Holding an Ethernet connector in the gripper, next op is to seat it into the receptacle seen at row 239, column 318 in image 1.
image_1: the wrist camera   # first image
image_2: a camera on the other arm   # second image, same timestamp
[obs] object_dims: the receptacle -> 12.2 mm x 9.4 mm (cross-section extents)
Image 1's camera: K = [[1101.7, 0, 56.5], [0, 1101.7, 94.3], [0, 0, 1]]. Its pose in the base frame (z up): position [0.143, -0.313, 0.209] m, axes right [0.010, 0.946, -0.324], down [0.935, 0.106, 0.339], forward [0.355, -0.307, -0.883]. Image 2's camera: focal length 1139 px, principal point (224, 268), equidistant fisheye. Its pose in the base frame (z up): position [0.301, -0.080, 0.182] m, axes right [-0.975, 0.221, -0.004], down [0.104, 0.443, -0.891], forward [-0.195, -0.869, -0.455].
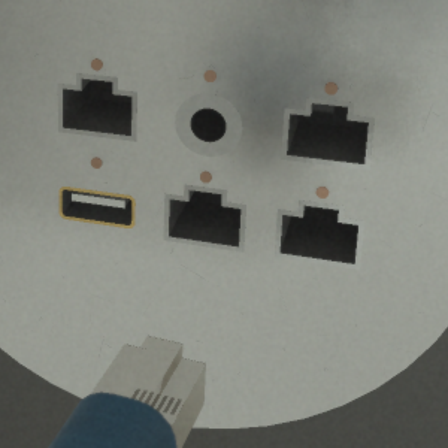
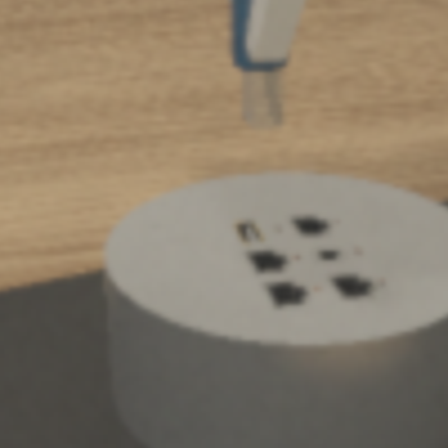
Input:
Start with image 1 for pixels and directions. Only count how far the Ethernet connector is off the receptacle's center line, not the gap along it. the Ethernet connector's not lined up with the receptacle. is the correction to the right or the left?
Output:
to the right
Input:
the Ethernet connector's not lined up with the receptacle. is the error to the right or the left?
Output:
to the left
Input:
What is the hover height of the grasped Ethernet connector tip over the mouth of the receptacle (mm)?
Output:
40.5 mm
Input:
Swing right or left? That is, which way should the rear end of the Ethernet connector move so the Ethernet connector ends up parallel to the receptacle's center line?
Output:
Right
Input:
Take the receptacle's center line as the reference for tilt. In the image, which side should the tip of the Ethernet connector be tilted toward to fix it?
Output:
Left
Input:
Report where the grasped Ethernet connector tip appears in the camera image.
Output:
(164, 372)
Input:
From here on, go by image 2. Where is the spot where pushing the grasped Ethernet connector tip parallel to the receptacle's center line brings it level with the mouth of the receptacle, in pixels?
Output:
(259, 267)
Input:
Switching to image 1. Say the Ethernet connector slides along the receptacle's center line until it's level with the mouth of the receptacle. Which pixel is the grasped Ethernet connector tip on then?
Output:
(221, 238)
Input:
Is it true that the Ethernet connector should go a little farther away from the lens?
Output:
No
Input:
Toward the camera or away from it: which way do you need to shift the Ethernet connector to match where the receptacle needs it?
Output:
Toward
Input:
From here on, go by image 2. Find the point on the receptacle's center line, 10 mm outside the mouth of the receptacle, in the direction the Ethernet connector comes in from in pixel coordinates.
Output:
(285, 259)
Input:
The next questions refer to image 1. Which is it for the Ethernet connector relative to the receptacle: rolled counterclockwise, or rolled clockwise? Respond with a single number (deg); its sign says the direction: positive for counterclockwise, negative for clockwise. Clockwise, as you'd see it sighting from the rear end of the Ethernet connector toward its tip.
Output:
0
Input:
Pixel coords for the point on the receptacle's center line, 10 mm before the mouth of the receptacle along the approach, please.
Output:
(311, 268)
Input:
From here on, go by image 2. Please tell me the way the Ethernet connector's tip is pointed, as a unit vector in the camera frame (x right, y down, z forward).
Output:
[0.03, 0.93, 0.38]
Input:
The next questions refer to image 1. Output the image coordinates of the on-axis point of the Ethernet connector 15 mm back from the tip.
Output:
(125, 438)
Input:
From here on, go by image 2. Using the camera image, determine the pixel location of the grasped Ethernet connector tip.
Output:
(261, 124)
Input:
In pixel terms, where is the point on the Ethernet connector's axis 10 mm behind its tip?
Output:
(260, 85)
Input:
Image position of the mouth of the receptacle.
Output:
(284, 294)
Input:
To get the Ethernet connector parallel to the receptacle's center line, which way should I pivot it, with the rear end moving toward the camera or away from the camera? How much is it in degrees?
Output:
Toward, 5 degrees
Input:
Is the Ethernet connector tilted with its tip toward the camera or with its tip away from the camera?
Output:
It's tilted 5° with its tip toward the camera.
